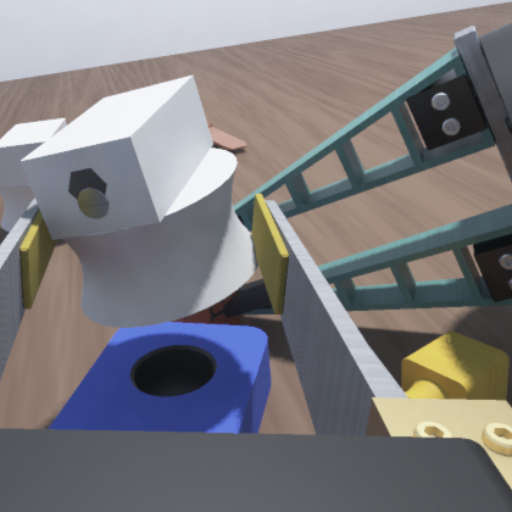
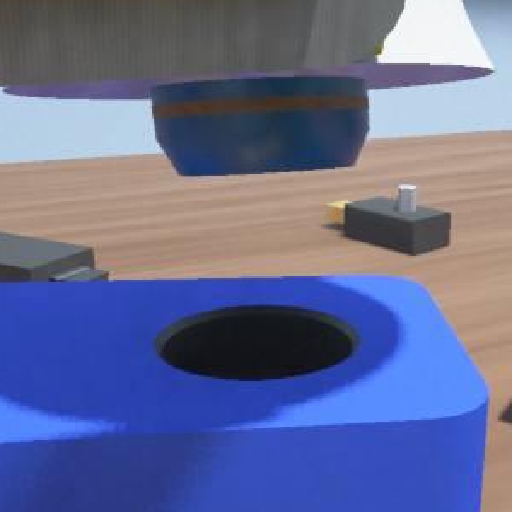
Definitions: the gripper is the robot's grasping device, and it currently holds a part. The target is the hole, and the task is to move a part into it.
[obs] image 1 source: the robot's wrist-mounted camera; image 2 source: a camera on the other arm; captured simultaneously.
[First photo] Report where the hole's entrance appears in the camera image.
(173, 369)
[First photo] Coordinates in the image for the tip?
(179, 300)
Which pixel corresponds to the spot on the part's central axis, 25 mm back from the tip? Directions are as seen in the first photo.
(153, 225)
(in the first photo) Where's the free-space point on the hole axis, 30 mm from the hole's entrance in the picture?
(159, 282)
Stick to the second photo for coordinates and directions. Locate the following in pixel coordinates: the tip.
(268, 170)
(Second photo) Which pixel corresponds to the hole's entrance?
(259, 338)
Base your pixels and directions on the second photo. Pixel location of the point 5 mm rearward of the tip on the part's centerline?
(264, 126)
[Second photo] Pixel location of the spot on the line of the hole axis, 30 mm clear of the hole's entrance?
(251, 105)
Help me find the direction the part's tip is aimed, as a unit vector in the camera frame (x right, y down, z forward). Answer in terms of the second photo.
[0.05, 0.97, 0.23]
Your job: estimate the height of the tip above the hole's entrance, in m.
0.0232
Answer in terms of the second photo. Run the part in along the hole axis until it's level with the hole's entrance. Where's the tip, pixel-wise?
(272, 351)
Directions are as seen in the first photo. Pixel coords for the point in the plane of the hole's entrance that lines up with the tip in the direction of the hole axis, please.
(189, 367)
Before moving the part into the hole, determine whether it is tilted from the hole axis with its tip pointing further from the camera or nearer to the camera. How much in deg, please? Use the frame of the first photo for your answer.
0°
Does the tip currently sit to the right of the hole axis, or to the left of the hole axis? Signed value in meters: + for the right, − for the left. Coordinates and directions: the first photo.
0.0050
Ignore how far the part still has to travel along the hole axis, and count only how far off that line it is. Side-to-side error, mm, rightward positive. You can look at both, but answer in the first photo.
5.0 mm
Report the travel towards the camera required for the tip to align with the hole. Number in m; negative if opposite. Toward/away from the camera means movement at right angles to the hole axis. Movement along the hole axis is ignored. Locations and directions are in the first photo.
-0.0003
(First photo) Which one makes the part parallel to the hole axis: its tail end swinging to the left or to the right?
Right
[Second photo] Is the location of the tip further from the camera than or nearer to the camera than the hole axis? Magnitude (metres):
0.0047 m nearer
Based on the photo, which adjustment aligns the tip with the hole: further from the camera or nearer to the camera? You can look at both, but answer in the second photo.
Further
